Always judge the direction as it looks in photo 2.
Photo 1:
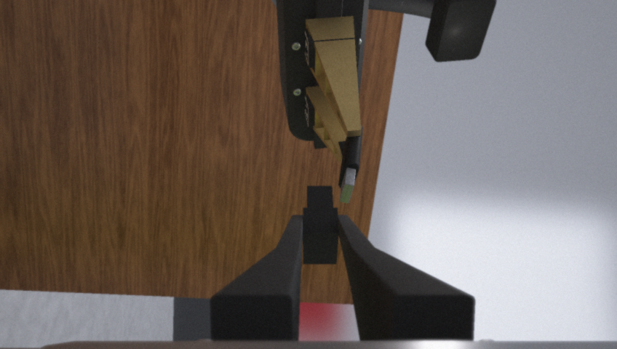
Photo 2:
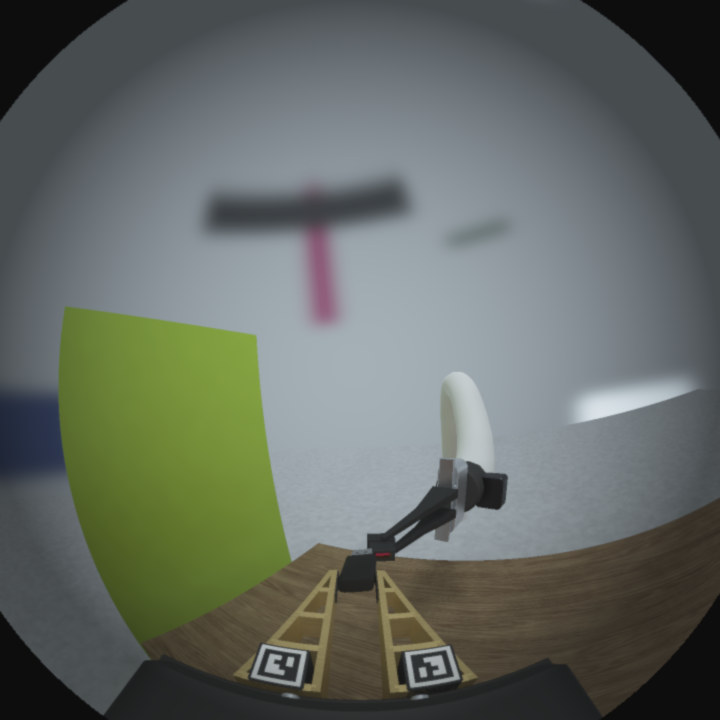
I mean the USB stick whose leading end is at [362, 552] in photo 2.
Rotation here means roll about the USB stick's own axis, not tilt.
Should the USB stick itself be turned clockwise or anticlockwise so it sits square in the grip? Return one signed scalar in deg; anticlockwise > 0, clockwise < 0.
-9

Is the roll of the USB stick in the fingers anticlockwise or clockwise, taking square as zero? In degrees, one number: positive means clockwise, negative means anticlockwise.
-9
